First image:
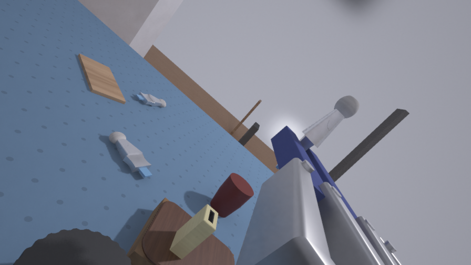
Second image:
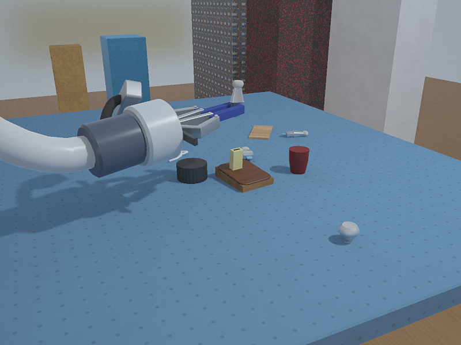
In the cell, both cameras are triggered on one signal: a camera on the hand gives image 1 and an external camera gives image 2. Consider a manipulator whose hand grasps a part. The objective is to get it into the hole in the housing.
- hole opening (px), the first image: (211, 216)
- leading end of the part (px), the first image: (277, 166)
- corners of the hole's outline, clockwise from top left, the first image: (210, 210), (214, 213), (212, 222), (208, 219)
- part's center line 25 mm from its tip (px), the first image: (309, 139)
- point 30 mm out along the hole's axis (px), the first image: (243, 188)
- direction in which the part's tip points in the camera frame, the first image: [-0.71, 0.67, 0.22]
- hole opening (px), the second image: (236, 149)
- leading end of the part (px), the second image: (236, 116)
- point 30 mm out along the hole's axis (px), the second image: (237, 132)
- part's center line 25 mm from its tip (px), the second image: (237, 101)
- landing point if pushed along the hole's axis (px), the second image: (234, 150)
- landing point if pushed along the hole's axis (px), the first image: (212, 222)
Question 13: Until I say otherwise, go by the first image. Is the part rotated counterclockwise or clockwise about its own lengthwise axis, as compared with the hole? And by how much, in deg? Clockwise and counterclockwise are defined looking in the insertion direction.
Can't tell exactly from this view: probably between 42° clockwise and 13° clockwise. A closer look or another angle would help.
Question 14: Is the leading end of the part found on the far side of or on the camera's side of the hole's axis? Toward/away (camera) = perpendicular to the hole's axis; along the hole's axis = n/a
camera's side
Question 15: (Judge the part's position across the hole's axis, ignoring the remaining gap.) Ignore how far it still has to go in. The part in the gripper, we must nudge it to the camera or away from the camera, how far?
Away from the camera, 4.0 mm.
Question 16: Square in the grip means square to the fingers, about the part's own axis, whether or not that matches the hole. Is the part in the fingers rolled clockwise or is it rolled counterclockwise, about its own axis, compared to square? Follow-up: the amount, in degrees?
Can't tell exactly from this view: somewhere between 48° clockwise and 19° clockwise. A closer look or another angle would help.
